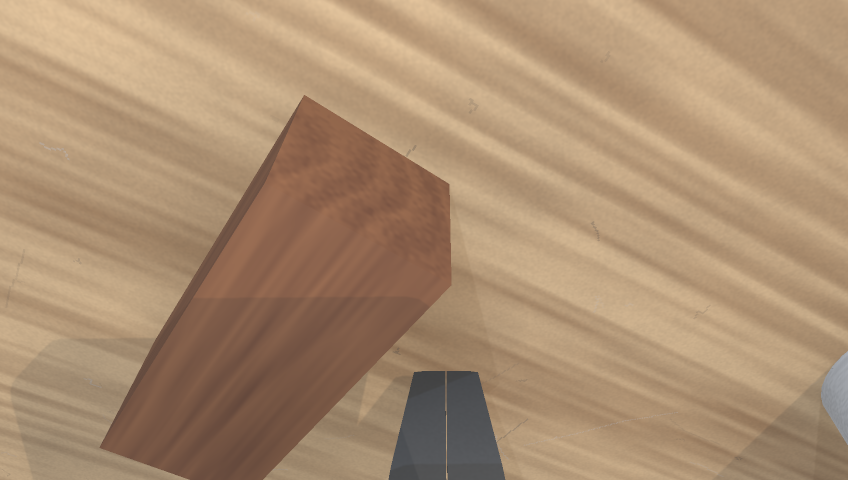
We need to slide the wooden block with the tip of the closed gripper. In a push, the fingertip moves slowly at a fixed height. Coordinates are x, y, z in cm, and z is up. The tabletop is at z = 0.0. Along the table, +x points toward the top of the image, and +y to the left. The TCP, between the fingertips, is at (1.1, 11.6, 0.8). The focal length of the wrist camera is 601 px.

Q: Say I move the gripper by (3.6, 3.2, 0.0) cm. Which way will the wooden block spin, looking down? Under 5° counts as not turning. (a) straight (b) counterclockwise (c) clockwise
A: b
